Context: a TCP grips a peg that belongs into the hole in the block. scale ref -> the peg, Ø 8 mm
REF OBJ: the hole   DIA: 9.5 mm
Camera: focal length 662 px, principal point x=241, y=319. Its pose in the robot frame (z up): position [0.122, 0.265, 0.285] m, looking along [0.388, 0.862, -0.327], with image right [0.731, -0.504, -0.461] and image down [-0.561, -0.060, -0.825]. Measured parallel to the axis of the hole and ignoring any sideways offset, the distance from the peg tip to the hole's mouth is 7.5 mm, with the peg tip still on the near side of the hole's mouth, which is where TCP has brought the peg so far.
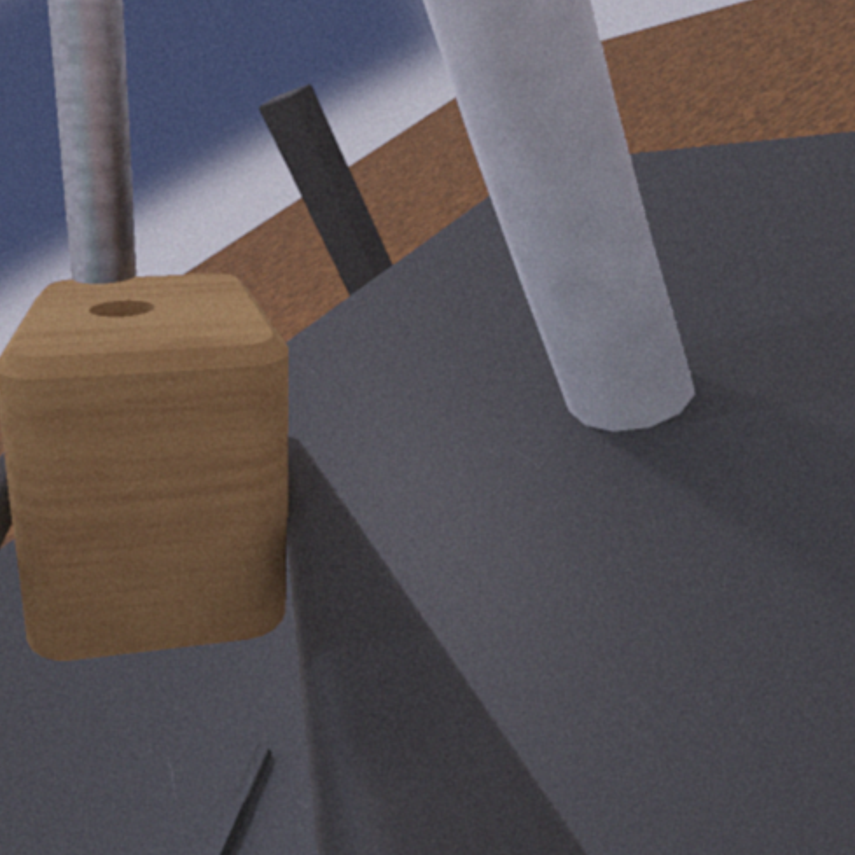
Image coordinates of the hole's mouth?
x=122, y=308

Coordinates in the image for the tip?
x=104, y=275

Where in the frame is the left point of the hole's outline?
x=88, y=310

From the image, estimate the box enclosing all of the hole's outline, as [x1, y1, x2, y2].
[88, 300, 154, 317]

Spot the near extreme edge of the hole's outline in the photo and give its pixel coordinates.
x=122, y=316

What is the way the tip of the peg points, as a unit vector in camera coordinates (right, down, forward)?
[0.00, 0.95, 0.32]

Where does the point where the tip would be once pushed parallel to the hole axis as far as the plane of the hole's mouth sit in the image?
x=108, y=333

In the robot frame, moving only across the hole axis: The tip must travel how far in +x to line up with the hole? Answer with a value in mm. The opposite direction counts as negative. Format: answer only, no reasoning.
+6.2

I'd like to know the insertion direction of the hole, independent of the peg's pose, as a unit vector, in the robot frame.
[-0.43, 0.17, -0.89]

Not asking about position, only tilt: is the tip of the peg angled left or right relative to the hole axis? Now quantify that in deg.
0°

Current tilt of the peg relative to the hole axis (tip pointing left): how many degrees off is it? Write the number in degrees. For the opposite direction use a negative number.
0

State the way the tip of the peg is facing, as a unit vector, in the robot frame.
[-0.41, 0.22, -0.89]

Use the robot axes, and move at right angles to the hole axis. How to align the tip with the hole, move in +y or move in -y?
+y

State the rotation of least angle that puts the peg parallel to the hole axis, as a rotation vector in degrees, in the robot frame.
[-2, 1, 1]

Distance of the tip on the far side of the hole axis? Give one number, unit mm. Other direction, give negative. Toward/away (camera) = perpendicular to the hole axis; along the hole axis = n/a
-12.1

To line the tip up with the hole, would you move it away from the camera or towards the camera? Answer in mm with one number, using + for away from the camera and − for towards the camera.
+12.1

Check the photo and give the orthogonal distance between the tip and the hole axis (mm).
12.2 mm
